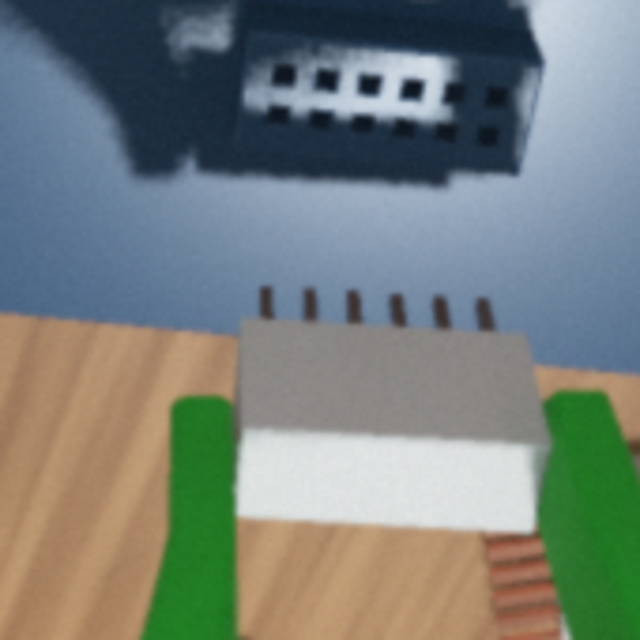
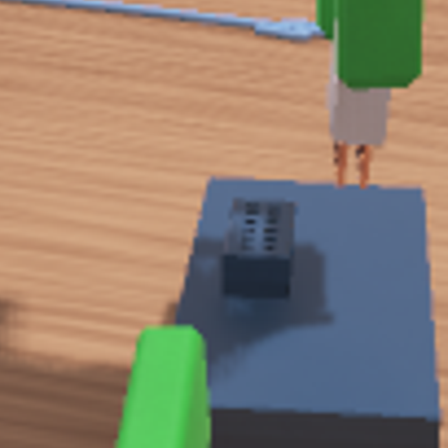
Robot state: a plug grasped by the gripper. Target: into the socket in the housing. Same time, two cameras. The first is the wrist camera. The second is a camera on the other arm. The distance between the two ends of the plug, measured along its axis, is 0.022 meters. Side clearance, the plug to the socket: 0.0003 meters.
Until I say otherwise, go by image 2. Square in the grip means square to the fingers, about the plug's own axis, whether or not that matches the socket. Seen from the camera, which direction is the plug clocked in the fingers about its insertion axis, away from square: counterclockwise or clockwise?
clockwise
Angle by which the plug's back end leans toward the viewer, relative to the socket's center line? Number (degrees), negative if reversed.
0
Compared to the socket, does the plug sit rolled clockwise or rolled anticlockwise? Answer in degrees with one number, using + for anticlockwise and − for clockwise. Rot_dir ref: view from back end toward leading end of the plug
+3
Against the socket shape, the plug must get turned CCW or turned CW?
CW
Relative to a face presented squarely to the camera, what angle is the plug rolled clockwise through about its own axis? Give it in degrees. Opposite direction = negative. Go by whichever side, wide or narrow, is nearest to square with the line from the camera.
-4
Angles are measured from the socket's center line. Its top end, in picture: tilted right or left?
right
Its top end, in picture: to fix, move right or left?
left
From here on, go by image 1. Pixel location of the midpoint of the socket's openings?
(387, 107)
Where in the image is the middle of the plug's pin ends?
(371, 315)
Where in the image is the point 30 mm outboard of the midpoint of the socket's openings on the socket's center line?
(422, 287)
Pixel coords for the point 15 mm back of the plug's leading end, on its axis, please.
(383, 425)
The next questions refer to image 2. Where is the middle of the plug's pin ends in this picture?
(349, 166)
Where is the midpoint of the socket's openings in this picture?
(260, 225)
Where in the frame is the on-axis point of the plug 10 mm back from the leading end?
(356, 104)
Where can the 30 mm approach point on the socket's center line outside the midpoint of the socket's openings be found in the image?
(266, 39)
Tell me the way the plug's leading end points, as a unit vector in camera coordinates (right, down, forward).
[-0.11, 0.89, 0.44]
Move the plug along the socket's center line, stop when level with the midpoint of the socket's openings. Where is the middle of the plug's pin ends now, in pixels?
(346, 229)
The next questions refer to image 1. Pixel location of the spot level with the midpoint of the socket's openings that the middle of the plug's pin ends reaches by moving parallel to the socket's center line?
(362, 253)
